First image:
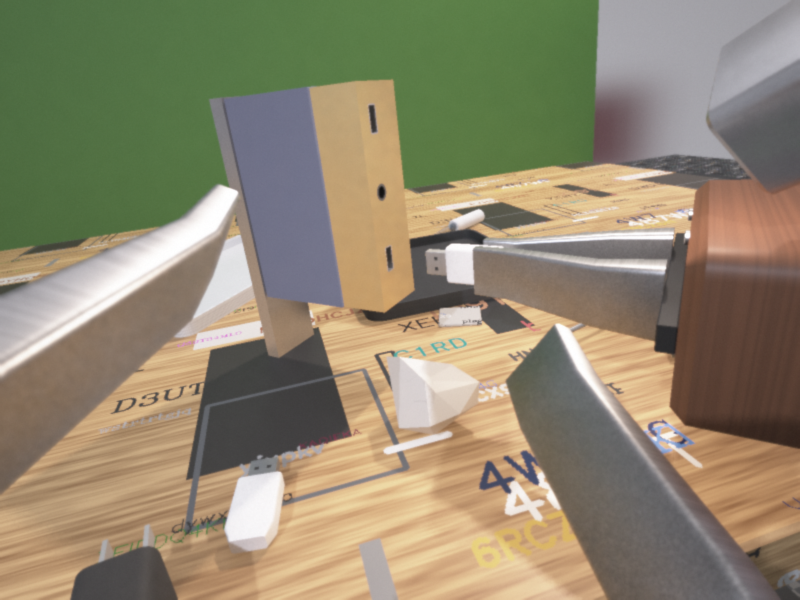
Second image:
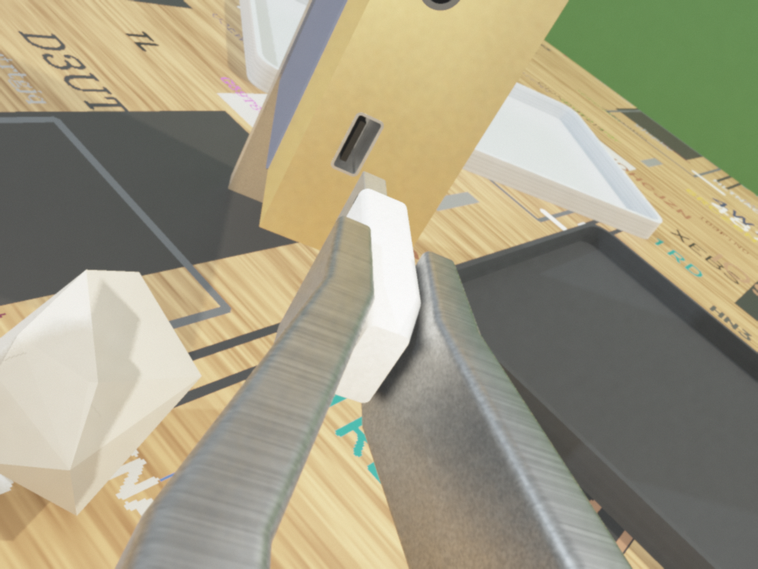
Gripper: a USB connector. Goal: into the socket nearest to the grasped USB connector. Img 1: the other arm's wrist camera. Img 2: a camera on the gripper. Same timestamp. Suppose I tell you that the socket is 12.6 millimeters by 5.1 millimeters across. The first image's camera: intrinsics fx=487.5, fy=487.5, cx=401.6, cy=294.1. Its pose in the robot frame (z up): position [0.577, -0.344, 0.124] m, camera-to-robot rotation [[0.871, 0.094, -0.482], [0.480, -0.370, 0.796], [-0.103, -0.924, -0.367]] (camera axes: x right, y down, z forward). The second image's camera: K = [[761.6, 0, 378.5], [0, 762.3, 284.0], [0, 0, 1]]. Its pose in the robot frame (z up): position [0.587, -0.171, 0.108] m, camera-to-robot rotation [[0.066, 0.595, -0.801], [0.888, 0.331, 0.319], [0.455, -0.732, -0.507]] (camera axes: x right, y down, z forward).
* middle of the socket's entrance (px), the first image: (389, 258)
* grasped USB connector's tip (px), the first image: (428, 261)
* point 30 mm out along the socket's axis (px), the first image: (440, 262)
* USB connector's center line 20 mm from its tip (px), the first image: (464, 264)
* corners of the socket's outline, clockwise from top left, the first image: (385, 248), (390, 245), (393, 268), (388, 271)
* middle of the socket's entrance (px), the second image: (357, 145)
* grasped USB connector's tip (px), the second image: (359, 201)
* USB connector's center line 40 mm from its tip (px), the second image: (367, 346)
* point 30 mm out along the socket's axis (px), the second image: (361, 221)
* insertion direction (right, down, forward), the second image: [-0.05, -0.59, 0.81]
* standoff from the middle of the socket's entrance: 23.2 mm
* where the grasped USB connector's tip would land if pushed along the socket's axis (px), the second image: (356, 145)
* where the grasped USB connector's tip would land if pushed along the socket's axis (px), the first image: (389, 258)
